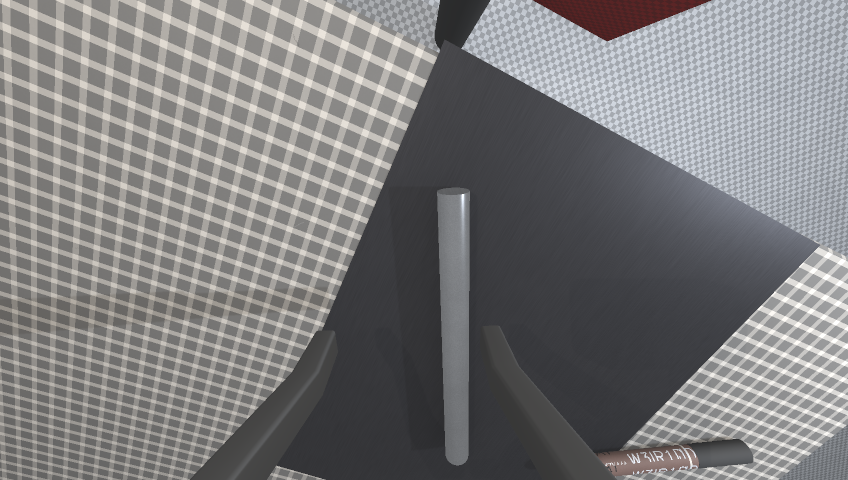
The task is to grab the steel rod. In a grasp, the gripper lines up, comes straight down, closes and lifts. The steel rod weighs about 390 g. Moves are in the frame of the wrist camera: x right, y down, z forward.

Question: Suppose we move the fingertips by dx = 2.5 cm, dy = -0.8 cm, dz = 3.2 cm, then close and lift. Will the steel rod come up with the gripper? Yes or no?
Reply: No
